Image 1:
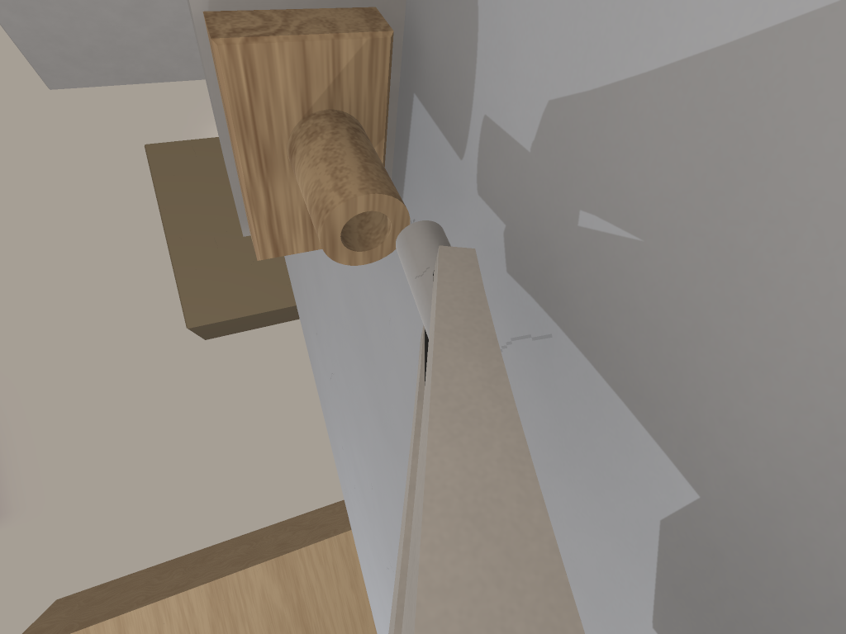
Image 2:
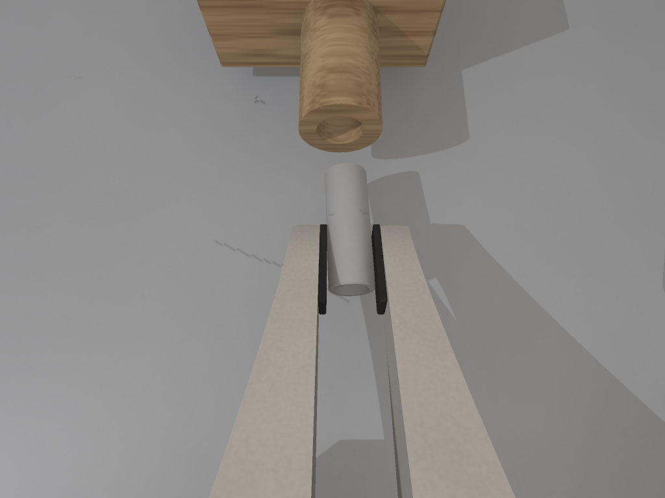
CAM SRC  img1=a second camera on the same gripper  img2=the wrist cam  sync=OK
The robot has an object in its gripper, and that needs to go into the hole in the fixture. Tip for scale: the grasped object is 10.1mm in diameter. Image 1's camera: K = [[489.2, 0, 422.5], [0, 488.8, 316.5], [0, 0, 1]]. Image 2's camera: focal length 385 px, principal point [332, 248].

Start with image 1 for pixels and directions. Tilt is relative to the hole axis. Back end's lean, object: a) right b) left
b
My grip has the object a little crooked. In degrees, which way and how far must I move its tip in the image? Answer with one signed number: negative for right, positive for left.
4.5°
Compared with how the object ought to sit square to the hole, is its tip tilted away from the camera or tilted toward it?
Away from the camera
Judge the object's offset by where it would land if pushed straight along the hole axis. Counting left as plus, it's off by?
-8.9 mm
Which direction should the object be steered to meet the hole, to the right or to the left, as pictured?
It should be steered to the left.
